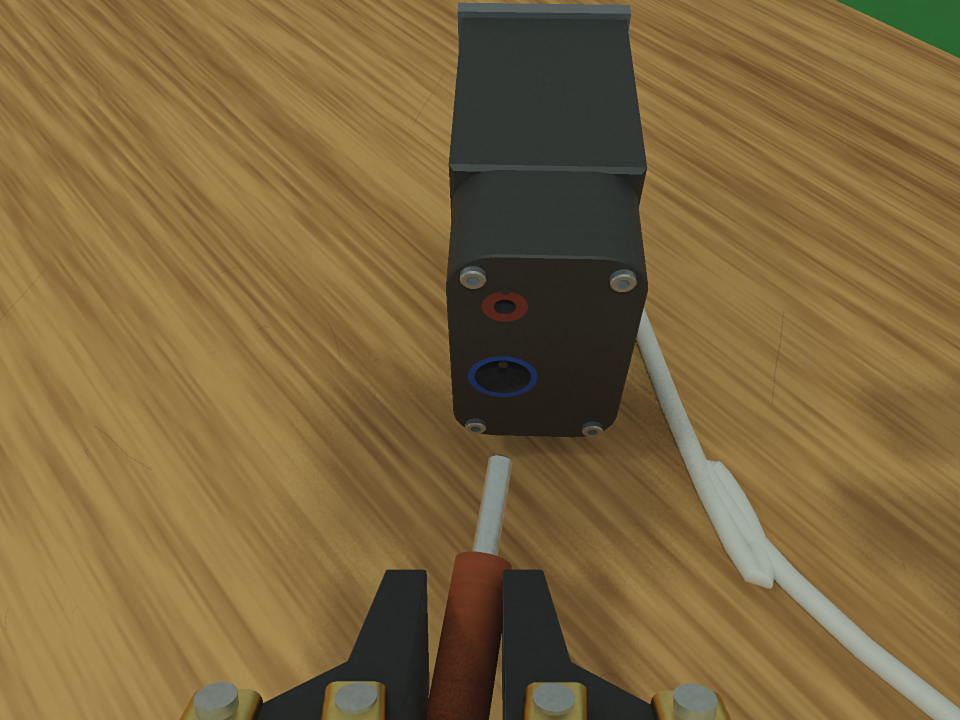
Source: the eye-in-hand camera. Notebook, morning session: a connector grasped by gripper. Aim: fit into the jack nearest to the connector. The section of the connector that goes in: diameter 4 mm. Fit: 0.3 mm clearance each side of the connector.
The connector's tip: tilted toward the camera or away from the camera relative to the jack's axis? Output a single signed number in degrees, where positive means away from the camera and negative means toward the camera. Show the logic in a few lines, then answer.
If it were straight, the connector would be seen about 60° from end-on
It's seen about 64° from end-on
Its tail end leans 64 - 60 = 4° away from the camera, so its tip points toward the camera
Answer: -4

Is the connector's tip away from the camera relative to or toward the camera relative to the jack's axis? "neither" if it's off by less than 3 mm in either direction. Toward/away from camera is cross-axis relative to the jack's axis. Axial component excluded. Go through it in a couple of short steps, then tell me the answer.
Tip at (500, 458), jack at (504, 306)
Gap along the axis ≈ 38.4 mm
Pushed straight in, it lands at (504, 285)
Its miss has a component of 21.2 px toward the camera
Scale that way ≈ 3.33 px/mm
Offset = 21.2 / 3.33 = 6.4 mm
Answer: Toward
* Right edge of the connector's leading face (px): (509, 459)
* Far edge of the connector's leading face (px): (500, 461)
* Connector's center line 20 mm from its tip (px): (481, 575)
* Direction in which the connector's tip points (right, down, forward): [0.16, -0.82, 0.55]
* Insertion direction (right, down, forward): [0.03, -0.80, 0.60]
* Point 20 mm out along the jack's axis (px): (503, 388)
